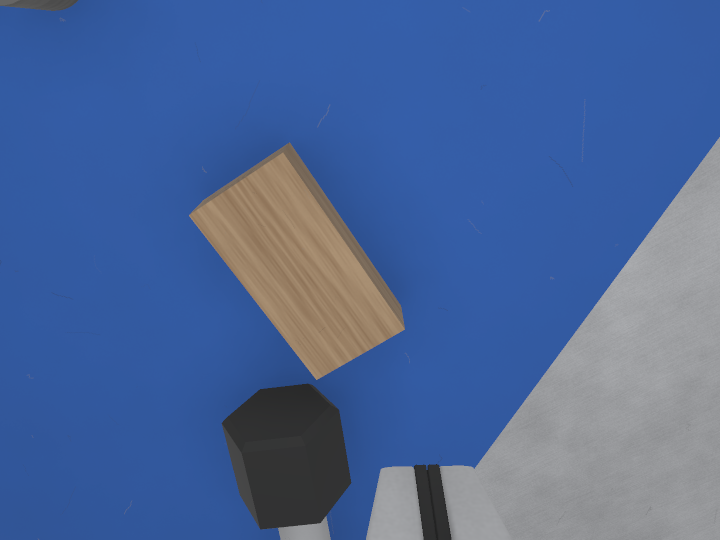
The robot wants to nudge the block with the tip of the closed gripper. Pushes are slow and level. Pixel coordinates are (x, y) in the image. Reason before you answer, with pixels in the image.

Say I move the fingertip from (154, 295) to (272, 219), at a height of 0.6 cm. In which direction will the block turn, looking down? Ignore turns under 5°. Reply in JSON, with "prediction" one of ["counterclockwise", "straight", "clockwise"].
Center of mass: (303, 264)
Looking along the push, its line passes 2.2 cm left of the center of mass.
Pushing on the left turns it clockwise.
Answer: {"prediction": "clockwise"}
